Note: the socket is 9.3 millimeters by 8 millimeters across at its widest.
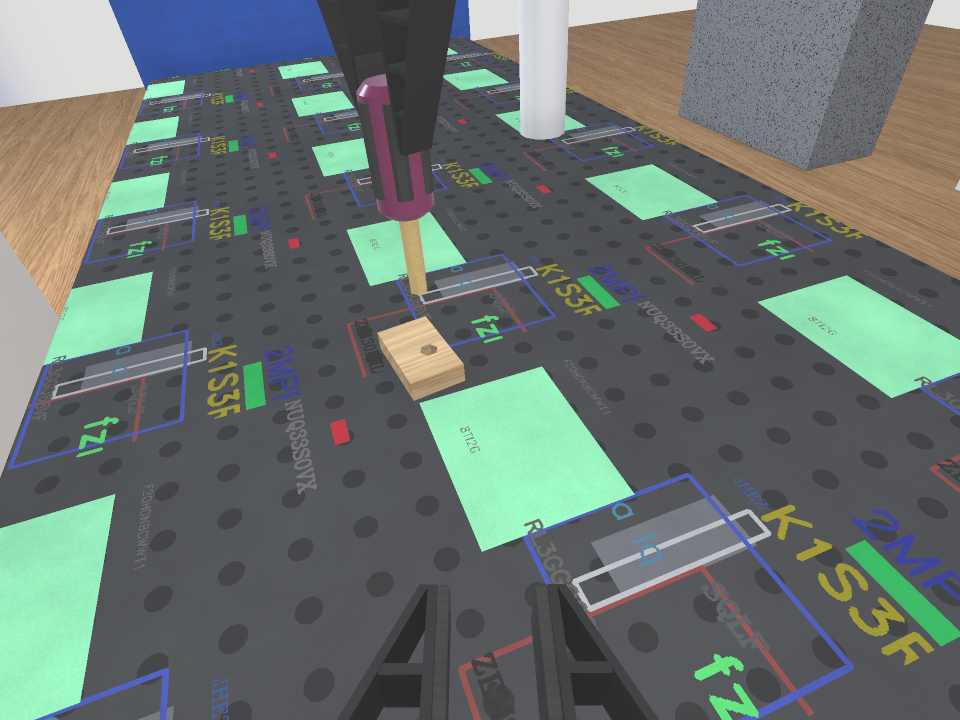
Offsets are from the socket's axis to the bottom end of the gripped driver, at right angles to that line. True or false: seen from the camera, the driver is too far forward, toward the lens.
True
